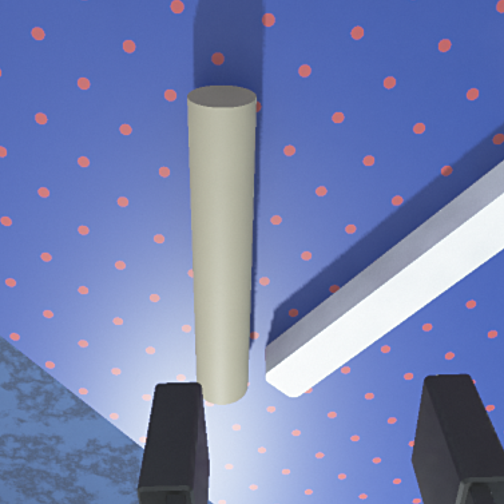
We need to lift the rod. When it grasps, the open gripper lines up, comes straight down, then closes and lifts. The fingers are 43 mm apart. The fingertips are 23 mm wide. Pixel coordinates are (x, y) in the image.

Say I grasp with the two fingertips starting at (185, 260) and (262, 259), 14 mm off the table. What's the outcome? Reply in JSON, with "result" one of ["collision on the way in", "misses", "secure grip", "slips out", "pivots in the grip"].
{"result": "secure grip"}
